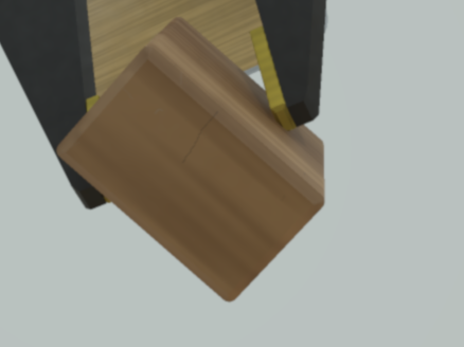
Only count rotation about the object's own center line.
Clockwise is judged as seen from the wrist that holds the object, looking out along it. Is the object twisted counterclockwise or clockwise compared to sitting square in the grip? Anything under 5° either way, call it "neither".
clockwise
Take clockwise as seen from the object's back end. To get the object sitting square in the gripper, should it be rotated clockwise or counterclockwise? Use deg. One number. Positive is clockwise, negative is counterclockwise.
-25.7
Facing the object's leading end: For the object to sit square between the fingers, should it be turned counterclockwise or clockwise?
clockwise
